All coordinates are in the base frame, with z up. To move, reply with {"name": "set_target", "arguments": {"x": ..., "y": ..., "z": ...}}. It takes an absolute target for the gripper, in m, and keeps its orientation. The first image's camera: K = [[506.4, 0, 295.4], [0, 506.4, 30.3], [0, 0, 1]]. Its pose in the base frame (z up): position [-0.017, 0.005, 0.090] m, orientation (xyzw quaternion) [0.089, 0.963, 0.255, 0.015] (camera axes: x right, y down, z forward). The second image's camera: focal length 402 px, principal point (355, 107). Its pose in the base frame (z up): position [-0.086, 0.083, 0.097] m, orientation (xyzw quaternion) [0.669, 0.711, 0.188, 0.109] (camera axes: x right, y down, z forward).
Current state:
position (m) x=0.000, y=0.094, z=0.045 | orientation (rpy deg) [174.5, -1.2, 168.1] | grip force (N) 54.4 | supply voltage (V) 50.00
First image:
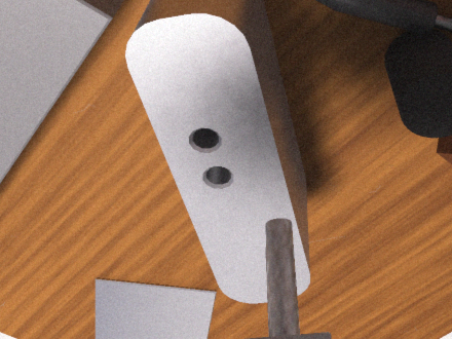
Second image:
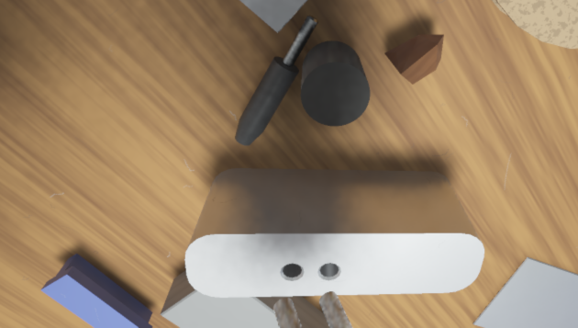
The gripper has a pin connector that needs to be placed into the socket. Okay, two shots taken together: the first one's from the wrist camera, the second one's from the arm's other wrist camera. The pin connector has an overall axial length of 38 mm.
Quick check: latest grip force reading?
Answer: 54.4 N
